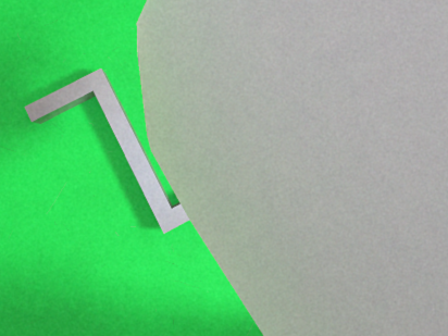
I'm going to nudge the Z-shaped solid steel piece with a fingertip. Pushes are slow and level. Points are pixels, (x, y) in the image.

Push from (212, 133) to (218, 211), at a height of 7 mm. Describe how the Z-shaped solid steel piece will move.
It slides, and turns clockwise by about 15° (seen from above).
